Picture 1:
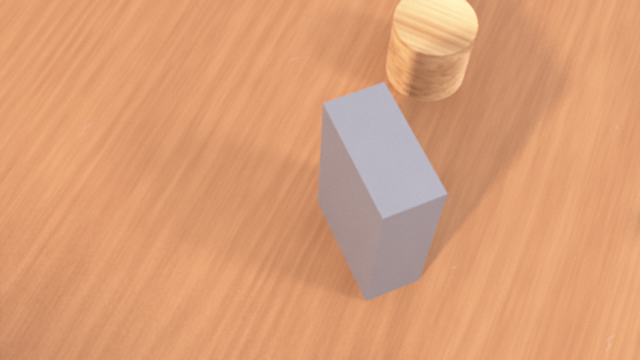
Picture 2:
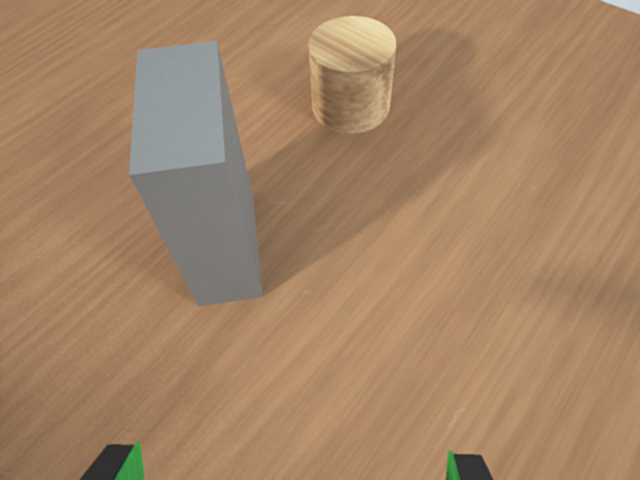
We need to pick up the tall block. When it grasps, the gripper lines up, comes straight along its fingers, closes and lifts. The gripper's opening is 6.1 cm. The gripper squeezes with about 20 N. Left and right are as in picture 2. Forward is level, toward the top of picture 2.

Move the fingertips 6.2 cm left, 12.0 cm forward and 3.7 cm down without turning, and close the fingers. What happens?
A finger hits the tall block on the way in.

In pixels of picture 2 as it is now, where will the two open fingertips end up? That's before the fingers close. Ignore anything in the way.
(71, 150) and (226, 150)

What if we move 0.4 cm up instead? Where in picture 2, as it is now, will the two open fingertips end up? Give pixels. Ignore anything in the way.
(136, 455) and (449, 464)

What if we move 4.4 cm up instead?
(35, 394) and (505, 406)

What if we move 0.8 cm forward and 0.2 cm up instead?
(146, 414) and (442, 421)

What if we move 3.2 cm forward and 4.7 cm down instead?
(209, 378) and (406, 383)

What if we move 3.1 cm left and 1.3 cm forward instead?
(12, 395) and (290, 402)

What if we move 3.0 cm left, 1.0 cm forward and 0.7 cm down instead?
(28, 417) and (296, 424)

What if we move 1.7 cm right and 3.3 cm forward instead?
(240, 310) and (502, 314)
